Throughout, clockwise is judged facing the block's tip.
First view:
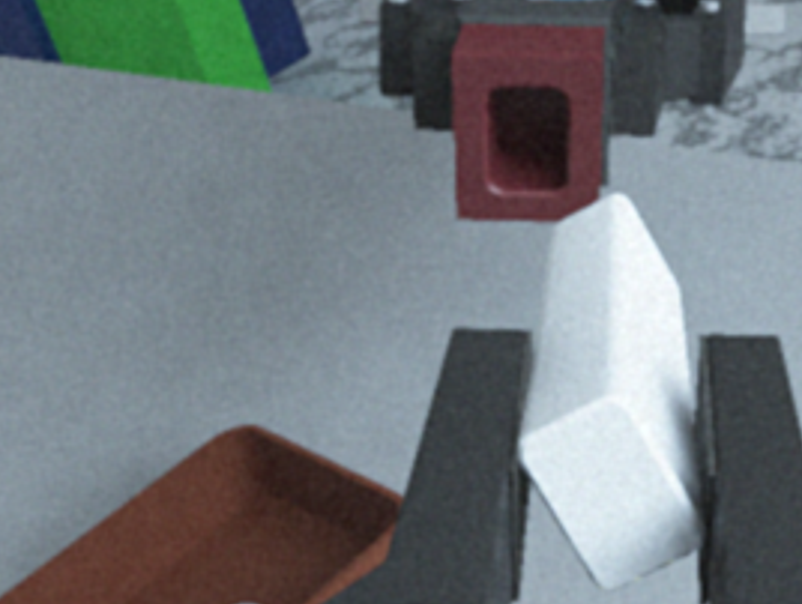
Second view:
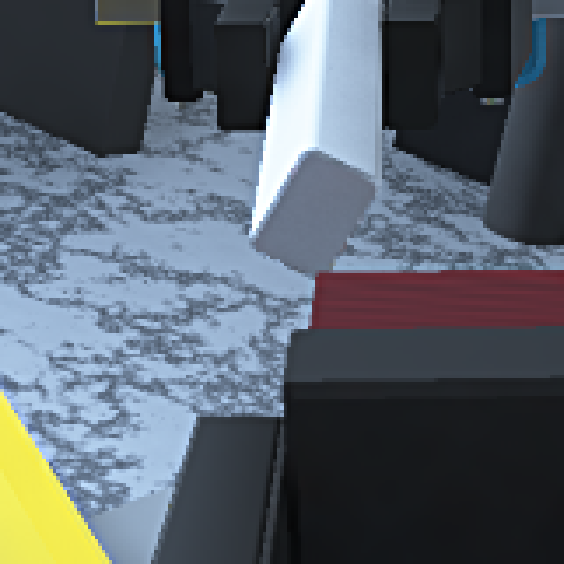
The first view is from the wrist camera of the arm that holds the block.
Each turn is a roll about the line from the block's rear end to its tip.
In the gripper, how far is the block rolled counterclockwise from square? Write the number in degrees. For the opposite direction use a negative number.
-30.0

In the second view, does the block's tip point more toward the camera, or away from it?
toward

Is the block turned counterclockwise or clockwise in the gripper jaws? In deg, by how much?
30.0 deg clockwise
